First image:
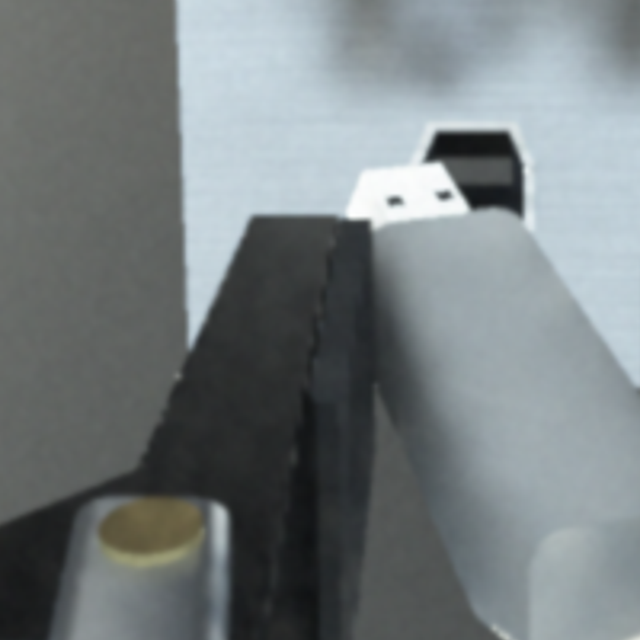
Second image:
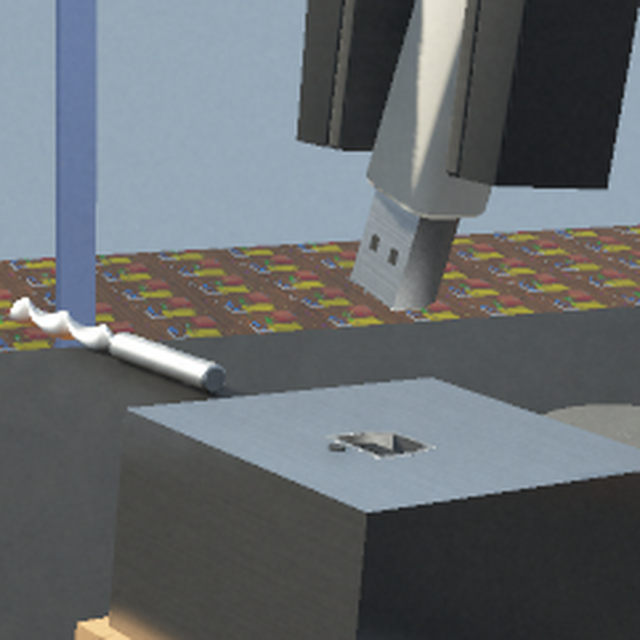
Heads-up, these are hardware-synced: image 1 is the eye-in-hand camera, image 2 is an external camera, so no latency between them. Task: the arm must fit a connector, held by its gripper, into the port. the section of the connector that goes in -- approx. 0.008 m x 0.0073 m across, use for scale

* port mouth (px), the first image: (472, 175)
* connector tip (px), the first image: (401, 213)
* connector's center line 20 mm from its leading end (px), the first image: (473, 344)
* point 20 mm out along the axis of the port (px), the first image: (470, 293)
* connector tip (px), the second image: (395, 294)
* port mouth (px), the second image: (383, 443)
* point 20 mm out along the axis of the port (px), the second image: (400, 265)
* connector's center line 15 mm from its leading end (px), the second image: (431, 173)
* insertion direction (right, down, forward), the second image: [-0.09, 0.99, 0.11]
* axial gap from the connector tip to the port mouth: 15.6 mm
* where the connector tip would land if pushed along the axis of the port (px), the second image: (383, 429)
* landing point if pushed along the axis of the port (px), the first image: (410, 128)
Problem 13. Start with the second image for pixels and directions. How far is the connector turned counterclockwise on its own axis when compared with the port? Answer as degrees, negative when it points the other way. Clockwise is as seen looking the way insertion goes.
0
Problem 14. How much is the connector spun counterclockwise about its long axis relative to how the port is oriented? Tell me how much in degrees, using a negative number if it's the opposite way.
0
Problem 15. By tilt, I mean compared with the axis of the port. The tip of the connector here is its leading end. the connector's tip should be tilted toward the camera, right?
yes
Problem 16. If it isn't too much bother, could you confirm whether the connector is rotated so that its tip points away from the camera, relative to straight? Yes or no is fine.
Yes
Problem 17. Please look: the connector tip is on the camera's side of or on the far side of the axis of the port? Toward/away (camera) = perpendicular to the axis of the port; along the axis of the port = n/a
far side
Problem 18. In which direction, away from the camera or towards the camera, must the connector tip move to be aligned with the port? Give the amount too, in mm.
6.4 mm towards
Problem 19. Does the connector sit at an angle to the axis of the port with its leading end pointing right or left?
left
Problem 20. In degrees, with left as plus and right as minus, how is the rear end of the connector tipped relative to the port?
-11°
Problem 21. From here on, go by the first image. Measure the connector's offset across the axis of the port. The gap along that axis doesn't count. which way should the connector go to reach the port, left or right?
right
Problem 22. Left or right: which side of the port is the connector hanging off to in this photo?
left
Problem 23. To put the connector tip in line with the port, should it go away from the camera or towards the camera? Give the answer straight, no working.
away
